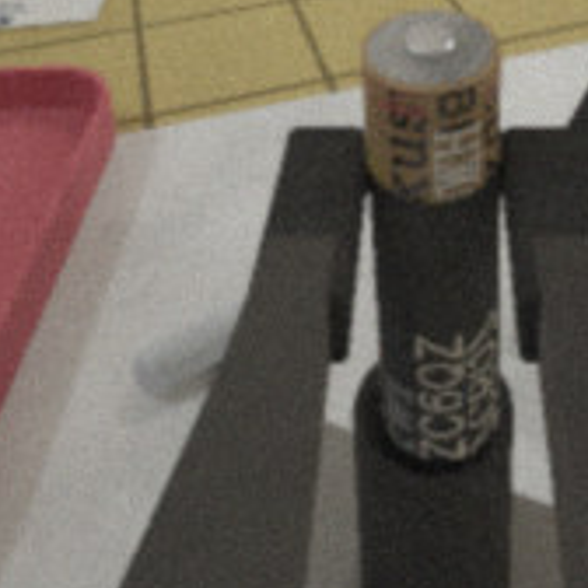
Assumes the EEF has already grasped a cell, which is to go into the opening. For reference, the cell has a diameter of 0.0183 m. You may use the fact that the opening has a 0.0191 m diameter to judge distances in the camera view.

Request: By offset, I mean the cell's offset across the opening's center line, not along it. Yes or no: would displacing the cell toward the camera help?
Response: No

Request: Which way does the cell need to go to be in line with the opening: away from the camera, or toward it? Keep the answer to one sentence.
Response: It needs to go away from the camera.

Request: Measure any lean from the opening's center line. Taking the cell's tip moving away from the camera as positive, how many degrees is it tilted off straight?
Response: 3°

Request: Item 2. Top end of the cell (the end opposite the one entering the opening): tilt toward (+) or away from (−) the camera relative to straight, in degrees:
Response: 3°

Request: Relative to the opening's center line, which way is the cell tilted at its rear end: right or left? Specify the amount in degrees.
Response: Left, 1 deg

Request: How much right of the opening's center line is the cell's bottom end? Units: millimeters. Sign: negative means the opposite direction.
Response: +1.3
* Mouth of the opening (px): (433, 407)
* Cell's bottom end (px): (441, 402)
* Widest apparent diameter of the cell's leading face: 118 px
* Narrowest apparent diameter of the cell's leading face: 112 px
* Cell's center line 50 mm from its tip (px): (433, 139)
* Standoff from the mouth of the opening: 2.6 mm
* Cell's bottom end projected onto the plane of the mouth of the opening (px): (441, 415)
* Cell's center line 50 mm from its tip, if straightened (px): (438, 128)
